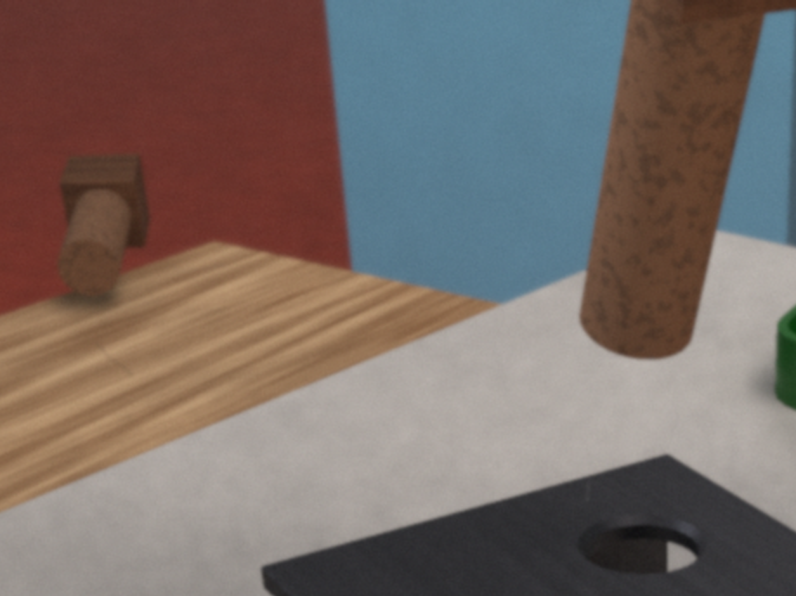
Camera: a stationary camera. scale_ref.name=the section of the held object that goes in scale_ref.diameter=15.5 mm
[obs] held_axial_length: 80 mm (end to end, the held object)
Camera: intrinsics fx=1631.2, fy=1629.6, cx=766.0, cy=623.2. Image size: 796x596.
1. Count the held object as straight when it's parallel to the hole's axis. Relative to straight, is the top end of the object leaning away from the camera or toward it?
It leans 16 degrees toward the camera.

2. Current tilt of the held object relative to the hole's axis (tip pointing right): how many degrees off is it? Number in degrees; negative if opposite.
-10

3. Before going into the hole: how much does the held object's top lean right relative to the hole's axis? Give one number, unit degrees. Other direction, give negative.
10
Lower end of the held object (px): [636, 323]
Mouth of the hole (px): [642, 543]
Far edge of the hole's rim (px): [642, 518]
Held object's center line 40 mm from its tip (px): [689, 50]
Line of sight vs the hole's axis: 63°
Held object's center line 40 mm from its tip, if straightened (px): [633, 13]
